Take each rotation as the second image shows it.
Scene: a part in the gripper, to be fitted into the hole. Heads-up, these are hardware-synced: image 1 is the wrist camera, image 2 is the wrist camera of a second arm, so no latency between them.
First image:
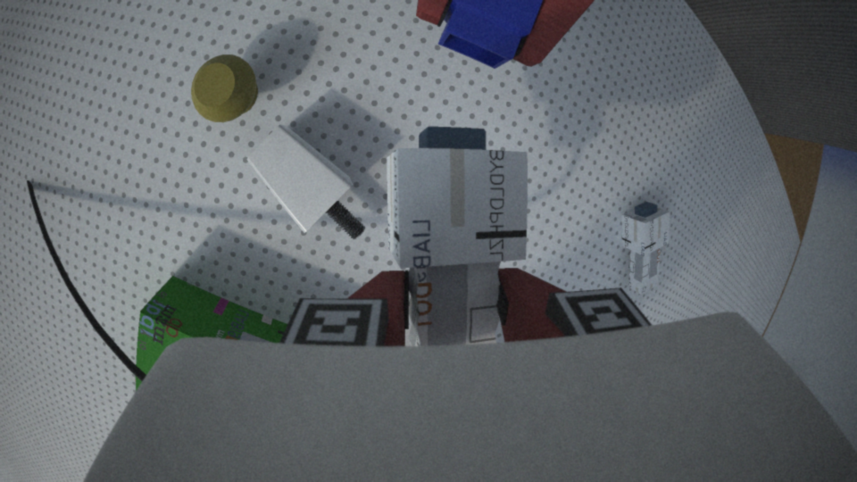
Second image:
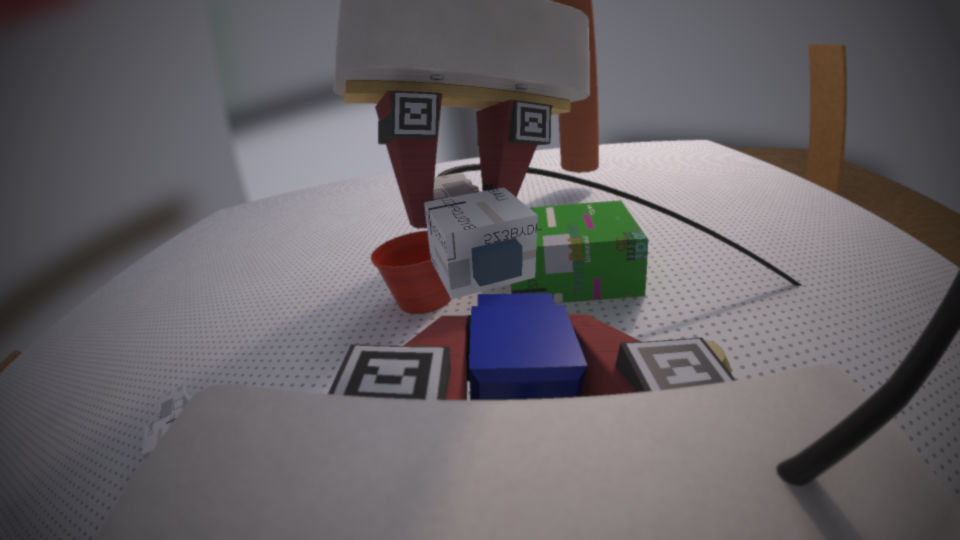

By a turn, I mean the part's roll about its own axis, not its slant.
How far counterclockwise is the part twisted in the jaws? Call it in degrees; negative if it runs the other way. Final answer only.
10
